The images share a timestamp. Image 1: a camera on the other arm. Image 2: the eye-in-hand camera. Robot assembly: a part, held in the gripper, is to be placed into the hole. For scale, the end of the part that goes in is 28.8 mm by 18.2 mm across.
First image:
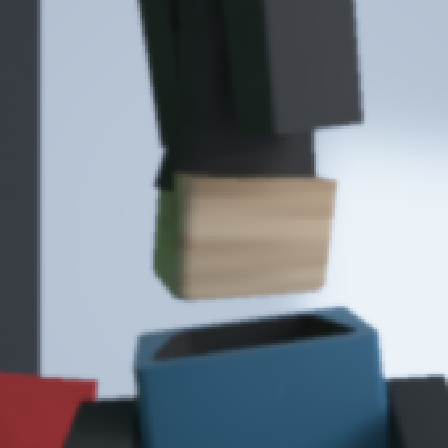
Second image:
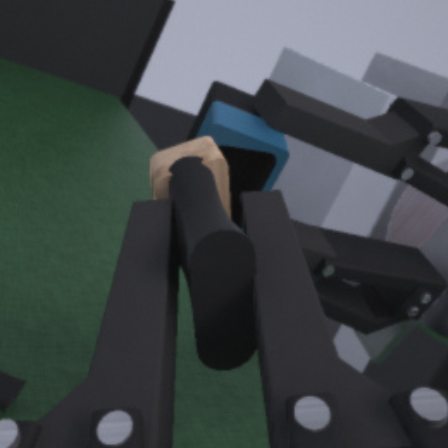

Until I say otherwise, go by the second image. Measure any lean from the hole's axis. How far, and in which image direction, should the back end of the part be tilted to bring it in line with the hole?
11.2° to the left
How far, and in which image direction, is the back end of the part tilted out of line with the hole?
11.2° to the right
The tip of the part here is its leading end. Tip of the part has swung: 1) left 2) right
1
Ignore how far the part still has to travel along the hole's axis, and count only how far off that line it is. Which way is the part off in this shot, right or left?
It's off to the left.
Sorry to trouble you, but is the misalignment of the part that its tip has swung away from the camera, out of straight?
Yes
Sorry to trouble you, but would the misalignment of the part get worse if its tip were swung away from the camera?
Yes
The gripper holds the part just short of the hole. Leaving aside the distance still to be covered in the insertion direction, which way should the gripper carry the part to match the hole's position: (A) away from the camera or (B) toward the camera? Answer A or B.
A
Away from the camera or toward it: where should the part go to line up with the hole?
Away from it
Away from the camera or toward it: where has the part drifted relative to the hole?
Toward it
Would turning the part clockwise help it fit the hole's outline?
Yes.
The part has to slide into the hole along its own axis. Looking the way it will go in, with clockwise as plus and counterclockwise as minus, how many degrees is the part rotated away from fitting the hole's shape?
-25.7°
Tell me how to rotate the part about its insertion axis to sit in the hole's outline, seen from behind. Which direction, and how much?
Clockwise, 25.7 degrees
